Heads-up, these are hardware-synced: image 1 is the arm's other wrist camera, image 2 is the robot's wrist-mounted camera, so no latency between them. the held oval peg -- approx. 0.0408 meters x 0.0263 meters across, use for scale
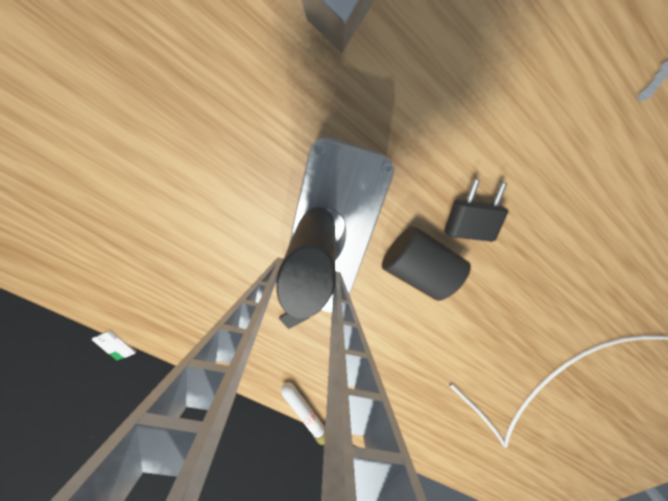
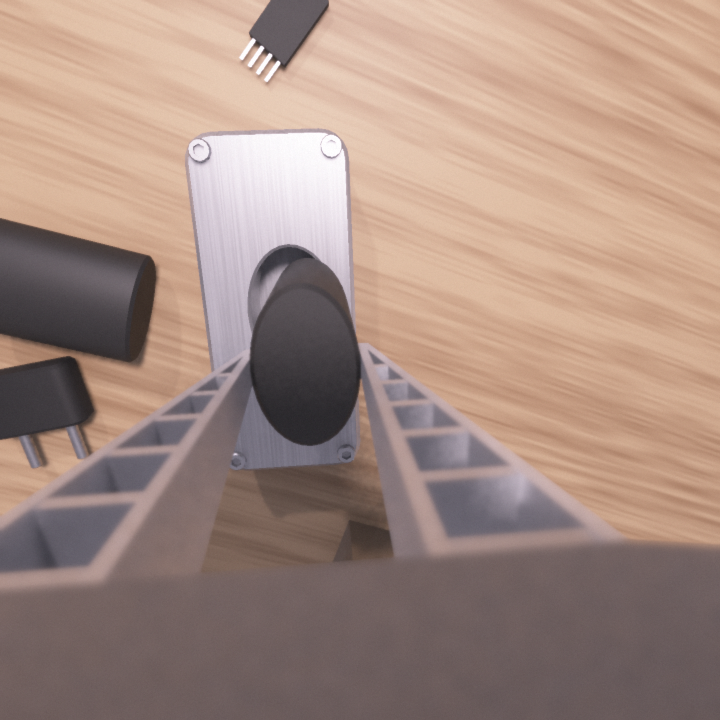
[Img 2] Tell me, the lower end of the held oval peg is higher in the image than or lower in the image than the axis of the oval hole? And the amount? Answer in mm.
lower, 2.0 mm
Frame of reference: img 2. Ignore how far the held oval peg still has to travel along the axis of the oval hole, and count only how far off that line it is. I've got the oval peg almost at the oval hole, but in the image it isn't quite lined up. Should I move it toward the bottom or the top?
top
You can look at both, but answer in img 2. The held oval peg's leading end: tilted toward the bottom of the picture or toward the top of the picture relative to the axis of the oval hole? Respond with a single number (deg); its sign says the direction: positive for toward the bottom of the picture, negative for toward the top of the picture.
0.0
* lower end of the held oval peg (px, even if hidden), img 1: (314, 236)
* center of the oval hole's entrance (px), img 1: (322, 240)
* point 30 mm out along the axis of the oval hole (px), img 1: (320, 263)
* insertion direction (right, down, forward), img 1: [0.01, -0.45, 0.89]
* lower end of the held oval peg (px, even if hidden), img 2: (310, 318)
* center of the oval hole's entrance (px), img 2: (293, 311)
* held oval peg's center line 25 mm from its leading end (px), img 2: (308, 337)
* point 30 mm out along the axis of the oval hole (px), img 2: (287, 333)
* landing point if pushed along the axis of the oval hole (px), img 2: (310, 317)
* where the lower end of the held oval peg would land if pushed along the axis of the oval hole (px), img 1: (315, 235)
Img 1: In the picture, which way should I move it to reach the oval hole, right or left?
right
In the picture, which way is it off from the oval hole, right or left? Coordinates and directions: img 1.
left
